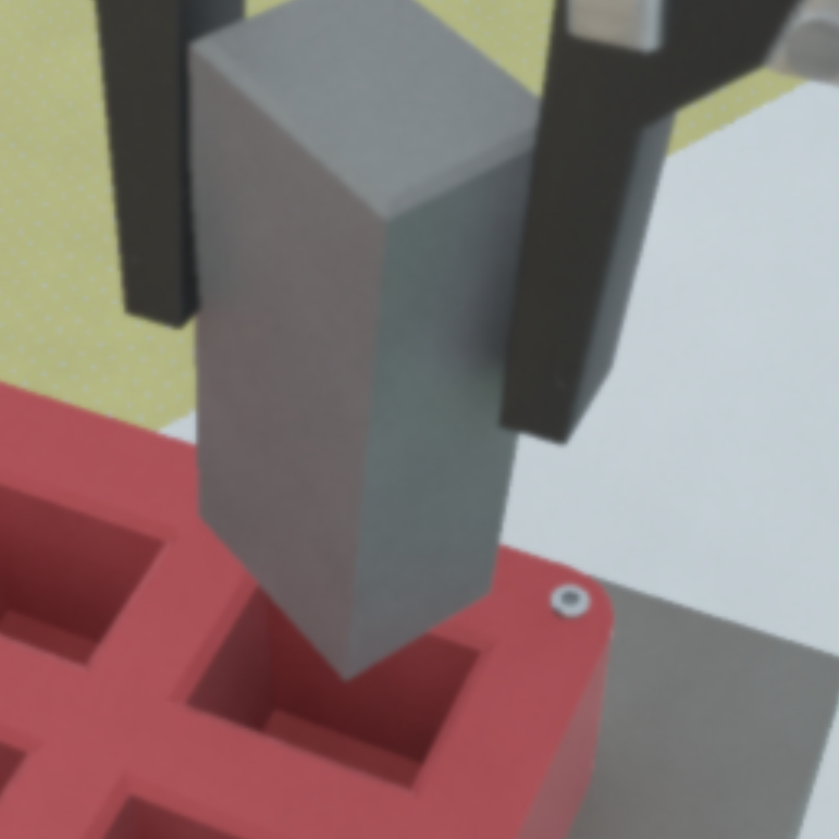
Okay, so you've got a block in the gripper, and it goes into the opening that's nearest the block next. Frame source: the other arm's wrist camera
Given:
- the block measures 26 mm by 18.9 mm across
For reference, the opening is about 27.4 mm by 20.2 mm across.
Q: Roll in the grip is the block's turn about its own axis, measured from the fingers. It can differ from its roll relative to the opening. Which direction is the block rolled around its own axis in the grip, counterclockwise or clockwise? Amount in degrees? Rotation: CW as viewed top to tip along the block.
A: Clockwise, 28.1°
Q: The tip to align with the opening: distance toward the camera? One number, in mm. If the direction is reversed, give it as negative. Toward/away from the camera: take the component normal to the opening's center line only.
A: +2
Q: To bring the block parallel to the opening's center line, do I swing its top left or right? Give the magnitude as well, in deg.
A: Left, 4.0°
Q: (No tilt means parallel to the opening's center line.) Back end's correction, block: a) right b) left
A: b
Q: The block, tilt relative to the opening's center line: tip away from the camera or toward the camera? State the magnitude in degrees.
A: Away, 1.7°
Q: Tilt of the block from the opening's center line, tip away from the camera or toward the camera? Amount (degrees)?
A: Away, 1.7°
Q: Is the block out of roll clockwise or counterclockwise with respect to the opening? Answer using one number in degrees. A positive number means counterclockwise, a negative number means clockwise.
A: -28.1
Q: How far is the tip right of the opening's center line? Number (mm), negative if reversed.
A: +1
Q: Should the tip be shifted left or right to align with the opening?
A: Left
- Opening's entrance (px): [333, 670]
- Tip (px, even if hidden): [341, 559]
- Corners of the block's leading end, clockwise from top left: [210, 522], [335, 453], [476, 597], [347, 675]
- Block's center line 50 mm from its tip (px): [369, 202]
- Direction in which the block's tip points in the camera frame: [0.01, 0.63, 0.78]
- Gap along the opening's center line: 17 mm
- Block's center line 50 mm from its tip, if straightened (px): [327, 192]
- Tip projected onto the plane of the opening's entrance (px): [344, 655]
